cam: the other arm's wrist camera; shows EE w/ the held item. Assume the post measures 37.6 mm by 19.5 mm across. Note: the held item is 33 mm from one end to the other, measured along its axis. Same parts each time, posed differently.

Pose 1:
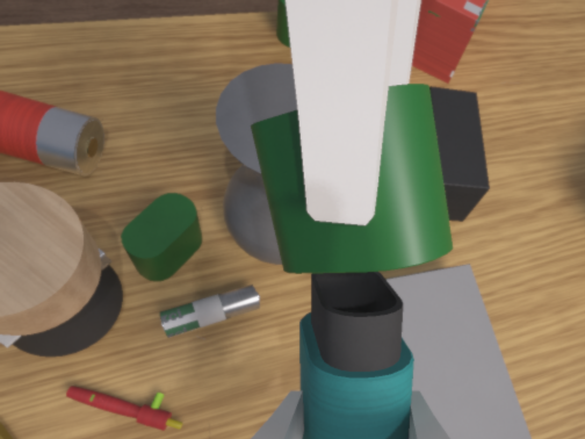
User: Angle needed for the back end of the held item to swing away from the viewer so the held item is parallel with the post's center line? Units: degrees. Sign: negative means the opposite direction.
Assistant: -6
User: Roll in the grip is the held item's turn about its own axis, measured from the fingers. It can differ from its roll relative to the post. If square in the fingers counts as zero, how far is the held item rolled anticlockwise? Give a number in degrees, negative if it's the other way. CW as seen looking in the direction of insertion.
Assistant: -24
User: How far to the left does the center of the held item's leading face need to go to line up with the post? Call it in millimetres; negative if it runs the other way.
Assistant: +2.3
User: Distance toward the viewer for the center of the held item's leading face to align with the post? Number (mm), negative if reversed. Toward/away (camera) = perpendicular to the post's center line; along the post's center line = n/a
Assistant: -12.1
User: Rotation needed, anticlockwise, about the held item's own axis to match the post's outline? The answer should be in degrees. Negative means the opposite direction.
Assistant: -42
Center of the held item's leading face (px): (364,259)
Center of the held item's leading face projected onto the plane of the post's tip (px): (362,305)

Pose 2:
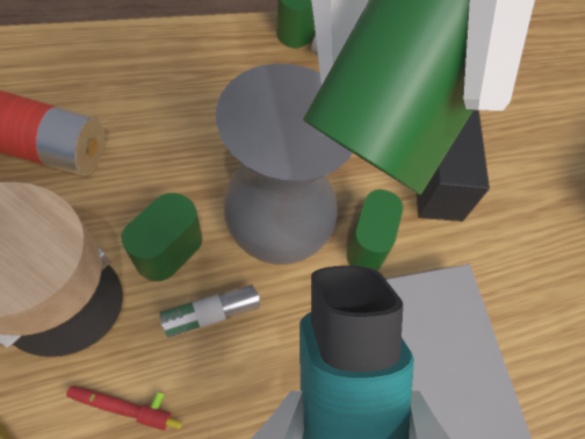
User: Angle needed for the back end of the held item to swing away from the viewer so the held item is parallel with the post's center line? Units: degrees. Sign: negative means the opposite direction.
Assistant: -6
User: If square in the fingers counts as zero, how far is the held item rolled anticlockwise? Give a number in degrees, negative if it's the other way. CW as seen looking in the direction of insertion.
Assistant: +22
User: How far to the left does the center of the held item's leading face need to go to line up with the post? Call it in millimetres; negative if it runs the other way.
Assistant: +2.3
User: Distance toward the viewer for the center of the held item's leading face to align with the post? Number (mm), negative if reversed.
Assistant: -7.8
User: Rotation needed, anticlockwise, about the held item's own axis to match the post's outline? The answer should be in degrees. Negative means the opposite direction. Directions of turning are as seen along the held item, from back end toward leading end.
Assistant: +35
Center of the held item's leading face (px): (367,161)
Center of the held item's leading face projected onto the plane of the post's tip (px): (363,298)

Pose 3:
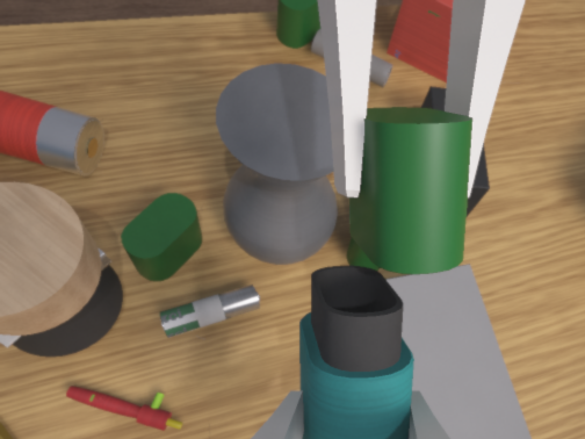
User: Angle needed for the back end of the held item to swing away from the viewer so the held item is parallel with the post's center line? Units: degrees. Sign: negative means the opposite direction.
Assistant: +5
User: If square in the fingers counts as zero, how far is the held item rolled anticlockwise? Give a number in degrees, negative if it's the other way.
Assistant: +1
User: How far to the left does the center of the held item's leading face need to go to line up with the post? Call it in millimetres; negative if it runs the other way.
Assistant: +12.2
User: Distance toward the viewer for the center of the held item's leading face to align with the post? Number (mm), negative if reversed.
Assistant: +8.1
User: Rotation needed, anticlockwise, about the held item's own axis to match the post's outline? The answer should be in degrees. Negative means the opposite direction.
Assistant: -3
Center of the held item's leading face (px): (402,244)
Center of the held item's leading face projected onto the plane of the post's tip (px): (400,279)

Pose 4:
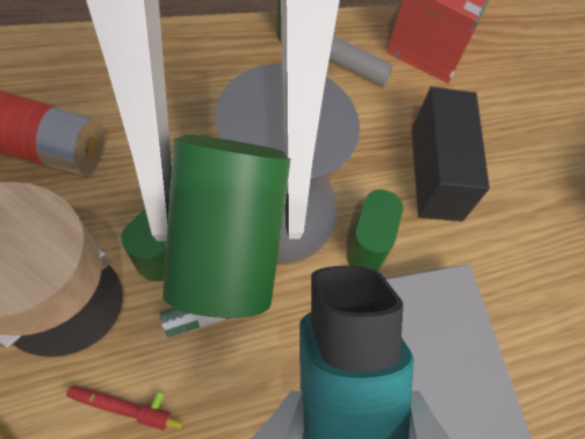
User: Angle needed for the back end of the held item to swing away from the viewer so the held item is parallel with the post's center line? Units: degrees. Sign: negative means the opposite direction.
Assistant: -2
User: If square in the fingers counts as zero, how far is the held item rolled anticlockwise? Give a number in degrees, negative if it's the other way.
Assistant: 0
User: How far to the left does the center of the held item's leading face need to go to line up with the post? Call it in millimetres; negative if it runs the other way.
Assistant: -32.3
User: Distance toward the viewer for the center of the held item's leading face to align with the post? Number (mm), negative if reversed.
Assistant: -1.9
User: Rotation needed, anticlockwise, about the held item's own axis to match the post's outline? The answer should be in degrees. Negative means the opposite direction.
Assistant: 0
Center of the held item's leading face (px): (220,285)
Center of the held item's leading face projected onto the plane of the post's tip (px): (221,293)

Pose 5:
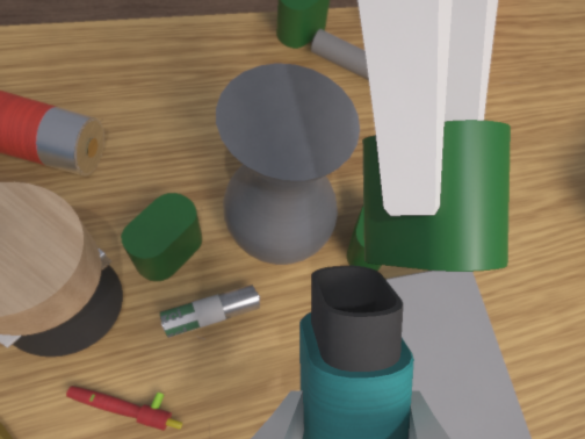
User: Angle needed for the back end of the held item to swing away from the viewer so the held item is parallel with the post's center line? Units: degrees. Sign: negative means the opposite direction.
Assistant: -11
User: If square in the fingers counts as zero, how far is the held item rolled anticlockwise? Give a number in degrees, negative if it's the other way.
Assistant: -27
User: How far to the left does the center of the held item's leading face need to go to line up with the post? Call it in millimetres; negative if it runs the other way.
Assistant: +19.6
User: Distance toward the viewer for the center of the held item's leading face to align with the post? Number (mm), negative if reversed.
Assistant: +5.9
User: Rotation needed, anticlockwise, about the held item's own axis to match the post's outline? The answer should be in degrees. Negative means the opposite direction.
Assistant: -25
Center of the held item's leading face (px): (431,263)
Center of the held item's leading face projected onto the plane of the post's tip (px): (430,283)

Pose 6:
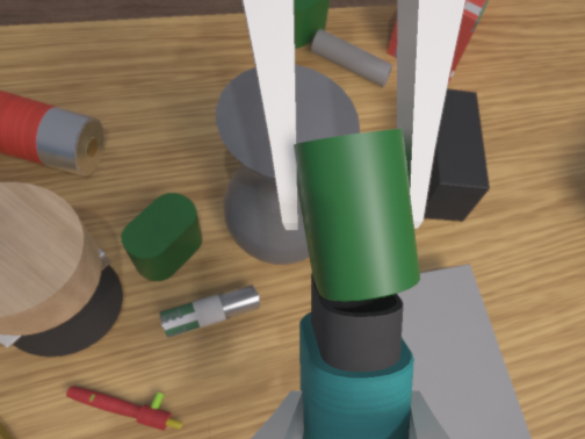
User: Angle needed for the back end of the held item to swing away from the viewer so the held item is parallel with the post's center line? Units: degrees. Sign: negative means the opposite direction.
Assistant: -5
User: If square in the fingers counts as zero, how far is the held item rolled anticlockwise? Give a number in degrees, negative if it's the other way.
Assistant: 0
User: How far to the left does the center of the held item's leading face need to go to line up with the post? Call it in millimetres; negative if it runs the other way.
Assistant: +2.0
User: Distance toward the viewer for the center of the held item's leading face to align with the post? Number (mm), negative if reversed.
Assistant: -3.4
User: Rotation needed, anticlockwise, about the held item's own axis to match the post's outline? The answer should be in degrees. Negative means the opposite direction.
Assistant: +2
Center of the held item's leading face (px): (362,277)
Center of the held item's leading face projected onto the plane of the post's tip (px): (361,292)

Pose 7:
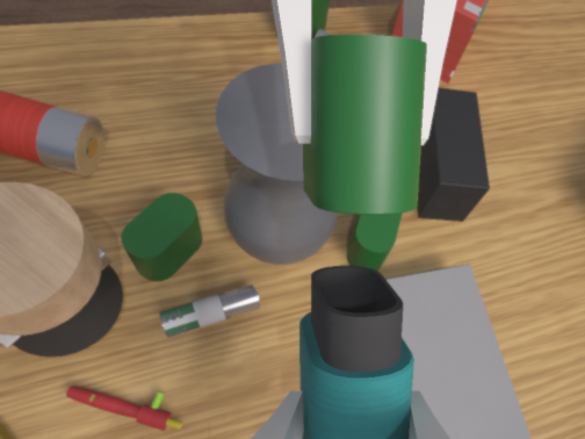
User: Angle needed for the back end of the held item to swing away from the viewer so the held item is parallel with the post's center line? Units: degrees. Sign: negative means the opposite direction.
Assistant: 0
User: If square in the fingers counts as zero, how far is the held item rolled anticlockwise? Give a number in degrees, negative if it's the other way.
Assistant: 0
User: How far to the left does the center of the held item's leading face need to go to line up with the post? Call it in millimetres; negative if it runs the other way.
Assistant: 0.0
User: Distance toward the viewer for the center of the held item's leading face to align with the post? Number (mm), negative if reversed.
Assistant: 0.0
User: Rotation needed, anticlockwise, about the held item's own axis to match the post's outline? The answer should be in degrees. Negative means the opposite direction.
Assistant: 0
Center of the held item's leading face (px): (356,197)
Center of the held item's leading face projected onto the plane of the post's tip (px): (353,287)
